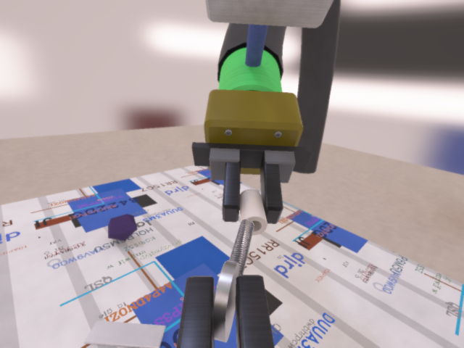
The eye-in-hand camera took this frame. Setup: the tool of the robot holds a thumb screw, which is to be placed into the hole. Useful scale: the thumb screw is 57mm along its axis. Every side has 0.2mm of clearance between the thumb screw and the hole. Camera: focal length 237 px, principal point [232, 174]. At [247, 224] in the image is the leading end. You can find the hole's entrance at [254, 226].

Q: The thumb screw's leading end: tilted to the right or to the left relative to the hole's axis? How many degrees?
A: 15° right

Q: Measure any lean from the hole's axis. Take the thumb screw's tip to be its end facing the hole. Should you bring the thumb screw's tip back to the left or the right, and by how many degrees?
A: The left, 15°

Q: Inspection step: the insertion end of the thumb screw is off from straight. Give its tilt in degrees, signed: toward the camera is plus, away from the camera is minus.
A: -4°

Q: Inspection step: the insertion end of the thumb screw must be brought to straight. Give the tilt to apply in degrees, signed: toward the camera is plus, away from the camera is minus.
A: 4°

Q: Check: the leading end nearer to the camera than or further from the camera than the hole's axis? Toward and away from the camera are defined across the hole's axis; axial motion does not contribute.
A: Nearer
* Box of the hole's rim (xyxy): [247, 220, 261, 231]
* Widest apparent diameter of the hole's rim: 15 px
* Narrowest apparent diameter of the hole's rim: 11 px
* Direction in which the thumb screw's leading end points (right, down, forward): [0.24, -0.48, 0.84]
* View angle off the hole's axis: 44°
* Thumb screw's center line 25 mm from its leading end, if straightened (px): [252, 261]
